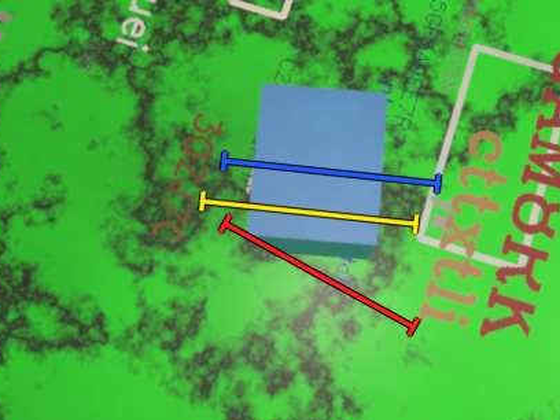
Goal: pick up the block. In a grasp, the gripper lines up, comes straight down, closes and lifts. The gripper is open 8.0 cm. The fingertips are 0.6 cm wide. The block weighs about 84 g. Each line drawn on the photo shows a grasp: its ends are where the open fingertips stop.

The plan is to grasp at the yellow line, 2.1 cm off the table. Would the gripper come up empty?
No.
